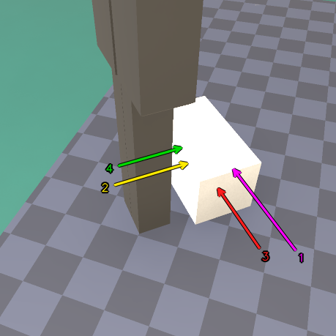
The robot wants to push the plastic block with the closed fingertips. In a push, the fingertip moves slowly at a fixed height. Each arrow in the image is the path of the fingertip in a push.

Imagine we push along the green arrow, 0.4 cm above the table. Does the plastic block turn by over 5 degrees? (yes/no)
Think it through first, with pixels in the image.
The push goes from (119, 165) to (180, 148).
In the image, it goes mostly right.
The center of mass is at (200, 156). Projected to the push's height, it's at (198, 170).
The push's line passes above the center of mass.
Pushing right, above the center of mass, turns it clockwise.
Answer: yes
